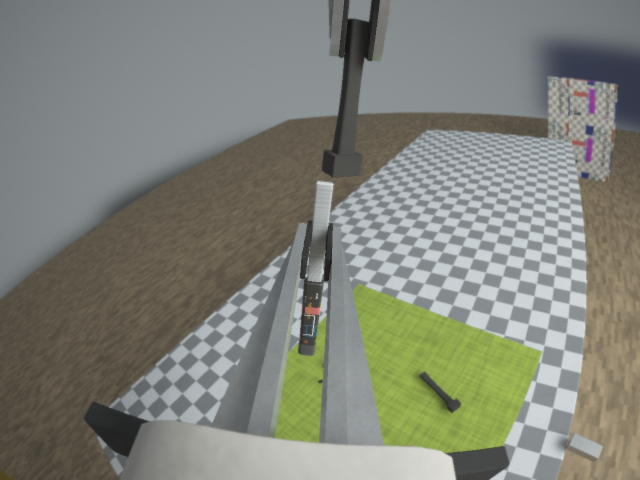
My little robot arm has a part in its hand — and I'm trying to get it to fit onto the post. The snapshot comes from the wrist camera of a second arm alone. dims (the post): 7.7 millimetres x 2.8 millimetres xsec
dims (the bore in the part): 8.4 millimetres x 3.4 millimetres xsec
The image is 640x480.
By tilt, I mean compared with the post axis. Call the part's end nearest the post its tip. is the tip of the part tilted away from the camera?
no
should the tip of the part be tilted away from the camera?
yes
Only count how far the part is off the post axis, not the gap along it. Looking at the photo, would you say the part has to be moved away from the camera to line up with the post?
No
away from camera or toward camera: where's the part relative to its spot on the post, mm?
away from camera, 13.1 mm
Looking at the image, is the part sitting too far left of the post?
No
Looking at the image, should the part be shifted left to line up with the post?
Yes
